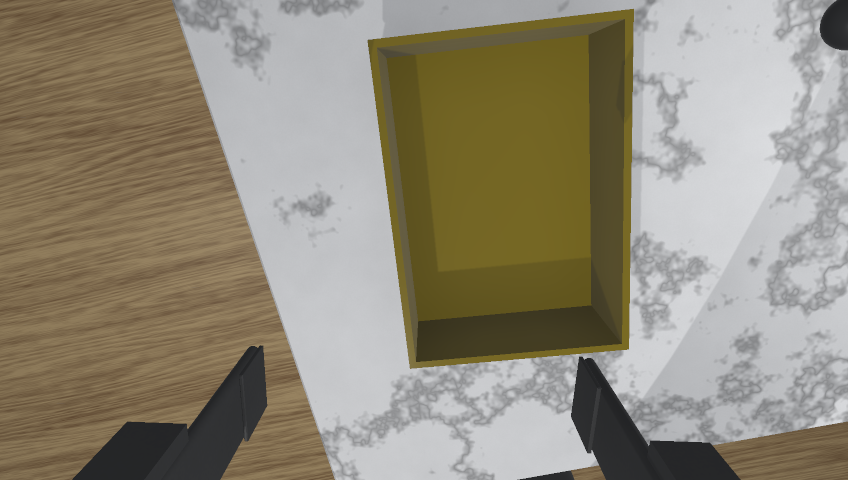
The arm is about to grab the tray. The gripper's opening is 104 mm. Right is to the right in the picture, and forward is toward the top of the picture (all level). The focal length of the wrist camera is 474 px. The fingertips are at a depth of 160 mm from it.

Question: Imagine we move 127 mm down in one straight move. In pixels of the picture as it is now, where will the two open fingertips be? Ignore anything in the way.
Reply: (336, 257) and (511, 264)

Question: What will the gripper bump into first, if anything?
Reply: Nothing

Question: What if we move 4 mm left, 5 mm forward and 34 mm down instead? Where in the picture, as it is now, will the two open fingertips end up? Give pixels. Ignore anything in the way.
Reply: (282, 318) and (541, 327)

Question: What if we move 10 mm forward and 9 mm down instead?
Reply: (271, 337) and (569, 347)

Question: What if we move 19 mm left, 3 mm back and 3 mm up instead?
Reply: (205, 390) and (518, 401)

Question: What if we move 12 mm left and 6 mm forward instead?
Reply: (228, 359) and (540, 370)

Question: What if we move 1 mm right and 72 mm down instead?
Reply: (317, 293) and (532, 300)

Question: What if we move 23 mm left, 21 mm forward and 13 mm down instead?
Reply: (206, 301) and (502, 311)

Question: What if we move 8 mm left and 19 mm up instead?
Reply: (216, 411) and (564, 423)

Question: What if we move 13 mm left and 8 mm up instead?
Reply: (218, 388) and (542, 400)
